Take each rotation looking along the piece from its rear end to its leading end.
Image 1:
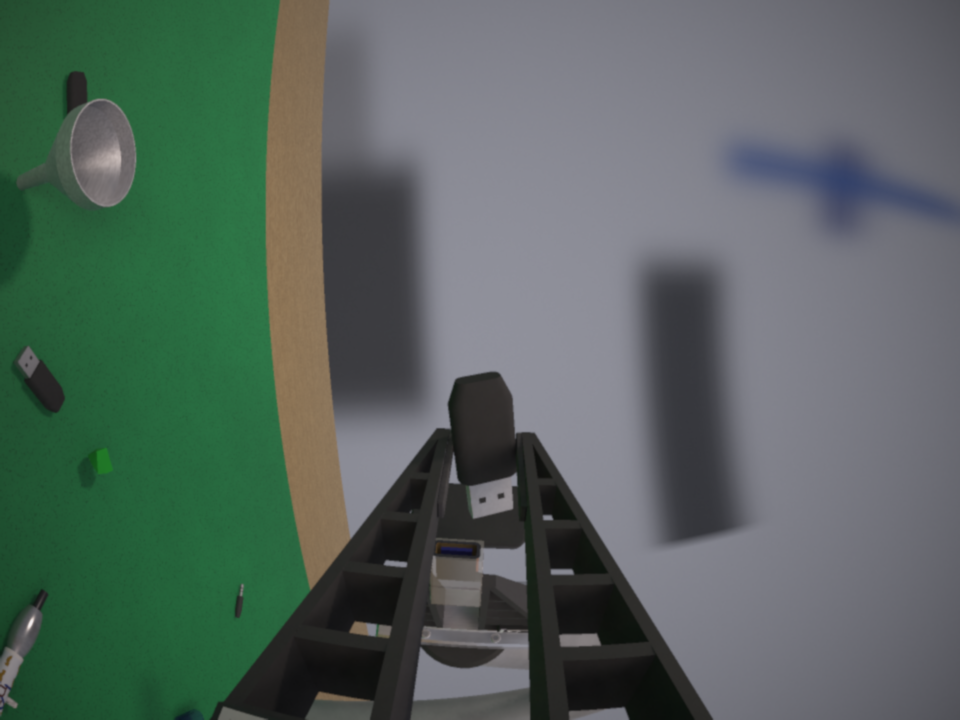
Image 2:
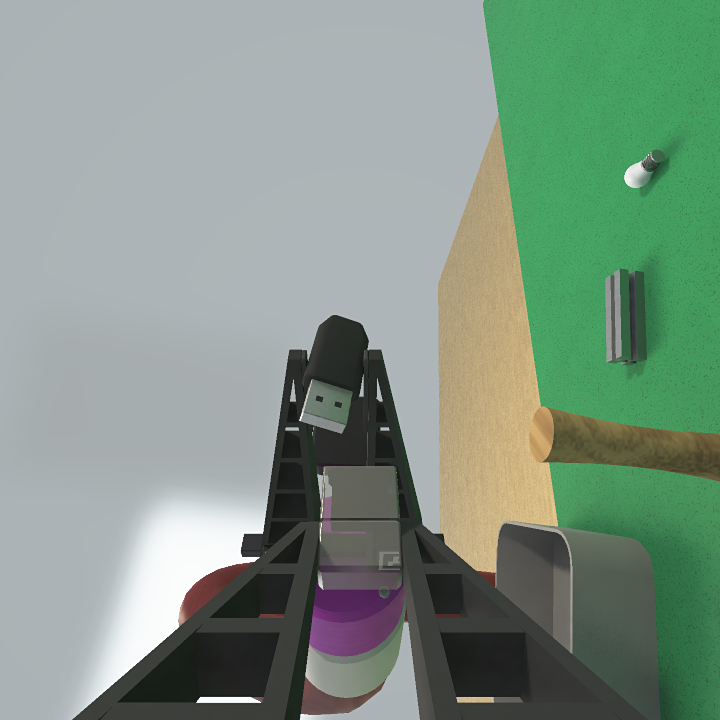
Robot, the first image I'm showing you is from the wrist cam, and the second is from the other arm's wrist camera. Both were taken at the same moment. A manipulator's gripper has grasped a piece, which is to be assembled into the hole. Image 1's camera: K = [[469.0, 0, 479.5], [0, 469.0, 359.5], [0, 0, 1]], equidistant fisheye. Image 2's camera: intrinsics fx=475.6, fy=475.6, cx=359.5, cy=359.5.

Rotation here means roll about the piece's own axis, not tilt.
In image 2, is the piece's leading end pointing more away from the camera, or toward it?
toward
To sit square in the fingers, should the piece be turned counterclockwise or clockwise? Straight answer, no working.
clockwise
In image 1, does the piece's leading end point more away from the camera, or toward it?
away
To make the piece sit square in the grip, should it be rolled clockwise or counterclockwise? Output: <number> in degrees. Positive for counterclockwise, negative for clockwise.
-18
